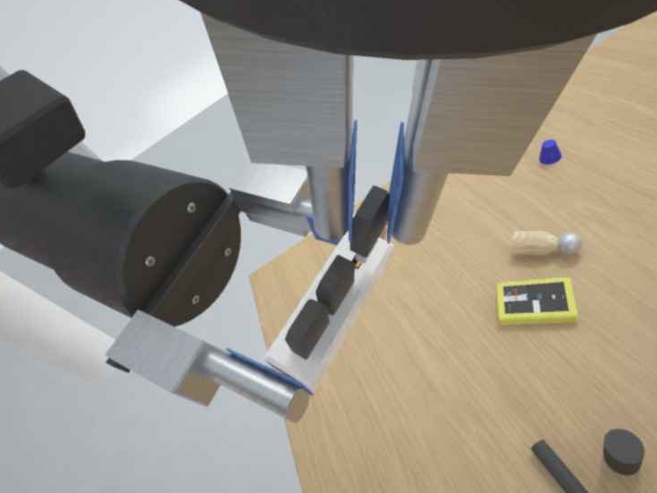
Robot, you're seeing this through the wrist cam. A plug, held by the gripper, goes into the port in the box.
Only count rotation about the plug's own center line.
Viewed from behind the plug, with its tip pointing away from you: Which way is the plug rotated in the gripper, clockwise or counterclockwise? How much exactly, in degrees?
Clockwise, 24°
